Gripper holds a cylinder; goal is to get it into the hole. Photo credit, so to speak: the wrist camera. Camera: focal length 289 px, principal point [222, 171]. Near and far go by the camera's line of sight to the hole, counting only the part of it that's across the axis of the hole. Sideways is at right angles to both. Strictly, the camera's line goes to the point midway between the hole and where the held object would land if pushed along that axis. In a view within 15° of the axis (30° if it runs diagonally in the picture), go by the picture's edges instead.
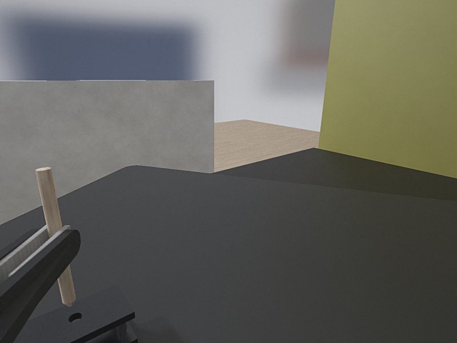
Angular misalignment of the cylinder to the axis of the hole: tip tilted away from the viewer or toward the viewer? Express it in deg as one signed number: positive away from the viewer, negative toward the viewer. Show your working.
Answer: If it were straight, the cylinder would be seen about 51° from end-on
It's seen about 55° from end-on
Its back end leans 55 - 51 = 4° away from the viewer, so its tip points toward the viewer
Answer: -4
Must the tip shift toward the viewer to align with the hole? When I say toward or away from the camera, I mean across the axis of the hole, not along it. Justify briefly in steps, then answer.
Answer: Tip at [70, 305], hole at [75, 317]
Gap along the axis ≈ 11.8 mm
Pushed straight in, it lands at [74, 326]
Its miss has a component of 8.1 px toward the viewer
Scale that way ≈ 1.48 px/mm
Offset = 8.1 / 1.48 = 5.5 mm
Answer: No
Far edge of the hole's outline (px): [74, 313]
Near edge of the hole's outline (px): [76, 321]
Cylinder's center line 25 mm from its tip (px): [60, 256]
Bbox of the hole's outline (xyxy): [68, 312, 82, 322]
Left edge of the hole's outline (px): [68, 320]
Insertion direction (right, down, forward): [-0.01, 0.95, 0.31]
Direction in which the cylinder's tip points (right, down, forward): [0.03, 0.96, 0.26]
